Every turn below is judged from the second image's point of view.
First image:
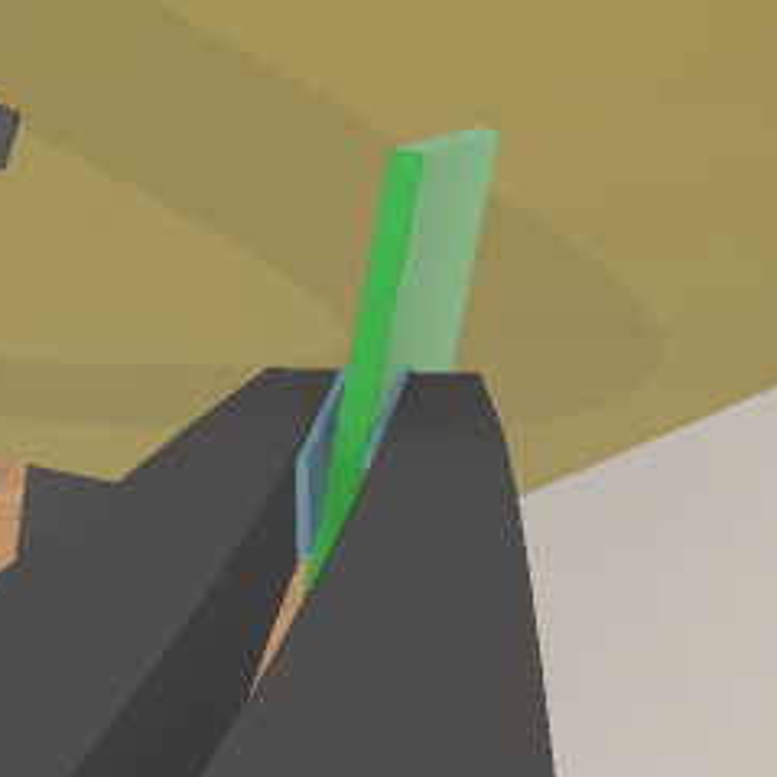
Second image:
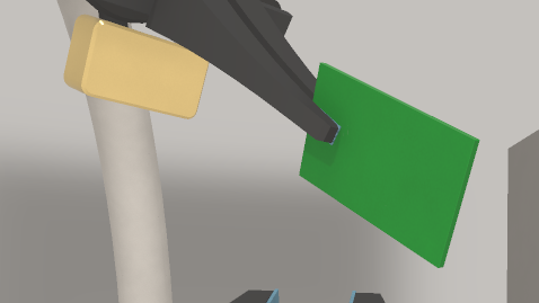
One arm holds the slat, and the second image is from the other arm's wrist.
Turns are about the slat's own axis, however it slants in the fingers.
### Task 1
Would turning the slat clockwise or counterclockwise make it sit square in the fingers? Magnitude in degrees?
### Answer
Clockwise, 10°
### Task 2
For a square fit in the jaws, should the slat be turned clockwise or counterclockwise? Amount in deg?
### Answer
Clockwise, 10°
